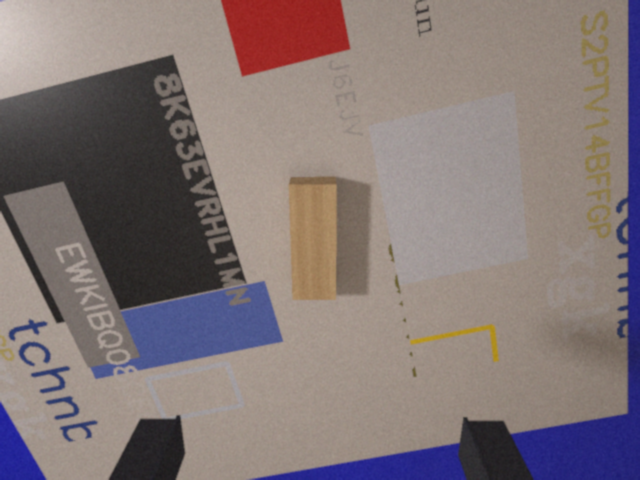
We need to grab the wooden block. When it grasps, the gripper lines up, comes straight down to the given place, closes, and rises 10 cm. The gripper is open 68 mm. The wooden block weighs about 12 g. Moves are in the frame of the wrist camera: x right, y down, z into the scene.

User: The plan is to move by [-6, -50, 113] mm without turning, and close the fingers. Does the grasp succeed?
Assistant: Yes

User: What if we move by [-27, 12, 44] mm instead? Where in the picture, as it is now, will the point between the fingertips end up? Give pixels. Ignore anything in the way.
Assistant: [240, 415]

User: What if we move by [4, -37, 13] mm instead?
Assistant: [335, 279]
